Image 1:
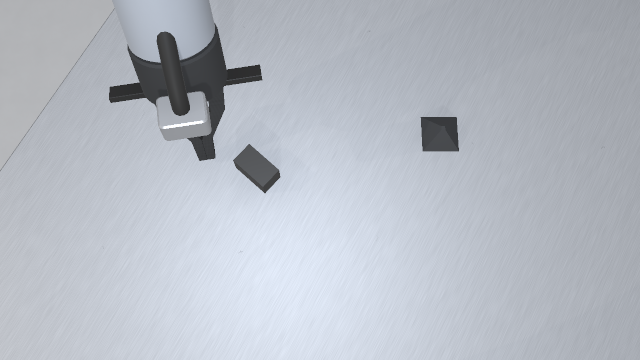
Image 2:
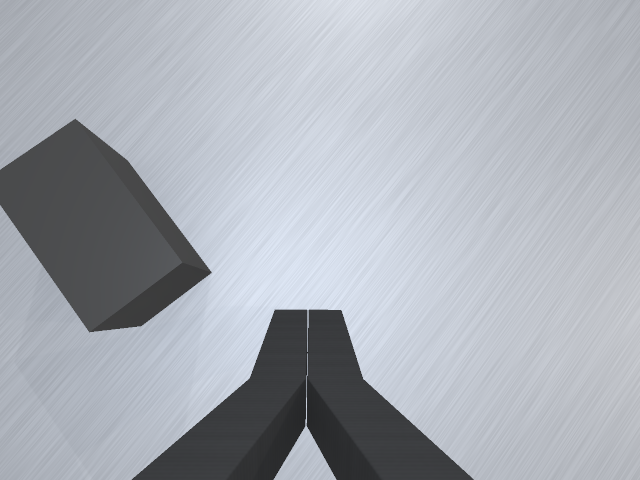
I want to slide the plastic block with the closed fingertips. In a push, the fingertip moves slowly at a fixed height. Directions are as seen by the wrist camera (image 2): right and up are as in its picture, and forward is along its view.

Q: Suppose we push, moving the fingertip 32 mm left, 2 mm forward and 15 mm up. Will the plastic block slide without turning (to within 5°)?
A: Yes.

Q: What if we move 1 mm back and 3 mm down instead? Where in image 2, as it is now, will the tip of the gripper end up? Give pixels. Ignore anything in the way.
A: (307, 342)

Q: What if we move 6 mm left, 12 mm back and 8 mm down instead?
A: (276, 378)

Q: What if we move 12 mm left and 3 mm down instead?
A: (255, 343)
